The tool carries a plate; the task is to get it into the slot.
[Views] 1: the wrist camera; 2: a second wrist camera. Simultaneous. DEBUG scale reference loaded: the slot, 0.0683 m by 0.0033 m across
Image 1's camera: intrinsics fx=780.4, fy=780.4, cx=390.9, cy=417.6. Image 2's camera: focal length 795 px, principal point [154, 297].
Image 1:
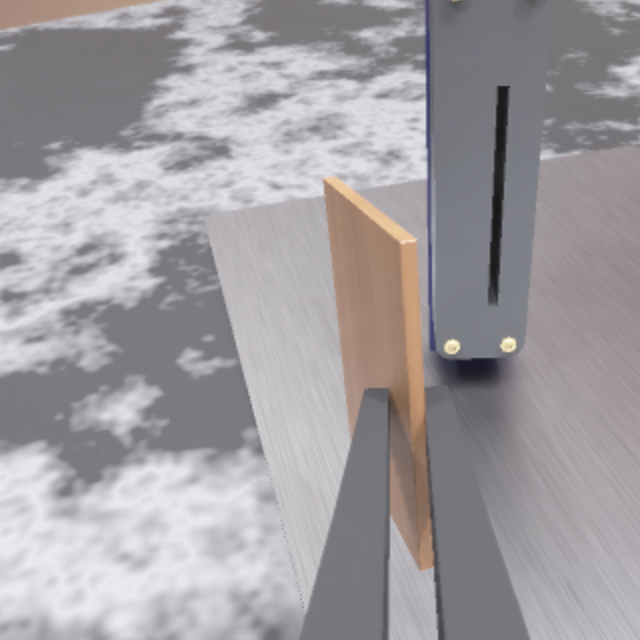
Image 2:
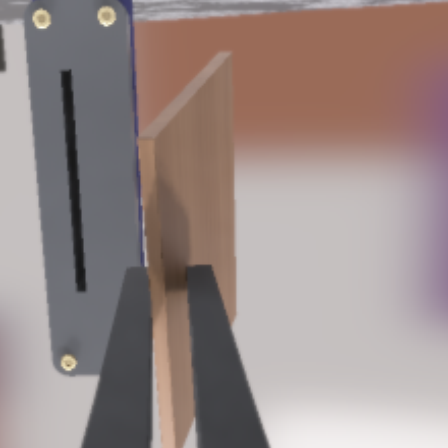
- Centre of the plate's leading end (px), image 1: [343, 316]
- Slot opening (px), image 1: [497, 207]
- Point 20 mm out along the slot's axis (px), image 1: [505, 238]
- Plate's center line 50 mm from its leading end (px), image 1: [402, 400]
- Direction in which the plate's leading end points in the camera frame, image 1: [-0.28, -0.44, 0.85]
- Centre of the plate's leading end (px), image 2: [228, 193]
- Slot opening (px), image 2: [74, 185]
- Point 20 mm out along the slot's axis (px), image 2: [66, 197]
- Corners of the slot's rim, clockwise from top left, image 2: [60, 70], [71, 69], [86, 291], [76, 292]
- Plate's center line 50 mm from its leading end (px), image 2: [174, 291]
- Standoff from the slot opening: 49.2 mm
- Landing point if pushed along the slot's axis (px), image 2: [215, 165]
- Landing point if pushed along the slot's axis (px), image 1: [350, 227]
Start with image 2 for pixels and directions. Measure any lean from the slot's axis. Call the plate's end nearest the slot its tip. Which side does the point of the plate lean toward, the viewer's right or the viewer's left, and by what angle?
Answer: The viewer's right, 16.2°
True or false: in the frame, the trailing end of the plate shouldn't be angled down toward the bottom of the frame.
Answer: True
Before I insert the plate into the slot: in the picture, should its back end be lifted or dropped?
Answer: Lifted
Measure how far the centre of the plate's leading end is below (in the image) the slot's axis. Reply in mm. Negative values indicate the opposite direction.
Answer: -6.3
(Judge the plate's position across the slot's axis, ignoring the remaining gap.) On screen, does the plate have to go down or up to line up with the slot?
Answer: Down
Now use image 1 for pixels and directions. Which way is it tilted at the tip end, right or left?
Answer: left
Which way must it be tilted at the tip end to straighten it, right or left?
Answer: right
